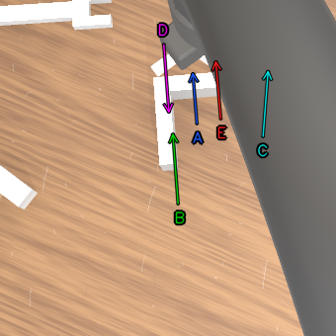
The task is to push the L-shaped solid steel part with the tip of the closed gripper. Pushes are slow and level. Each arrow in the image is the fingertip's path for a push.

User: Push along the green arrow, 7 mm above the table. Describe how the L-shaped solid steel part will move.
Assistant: It slides, and turns clockwise by about 15° (seen from above).
